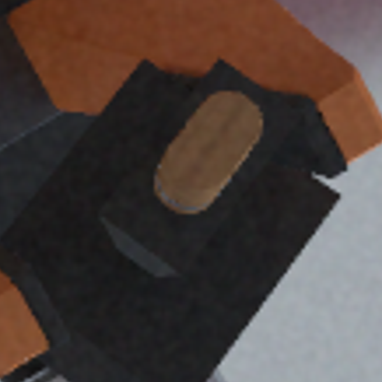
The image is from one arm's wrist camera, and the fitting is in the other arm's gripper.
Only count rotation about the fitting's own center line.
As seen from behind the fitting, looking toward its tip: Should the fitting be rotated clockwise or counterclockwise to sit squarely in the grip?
Counterclockwise
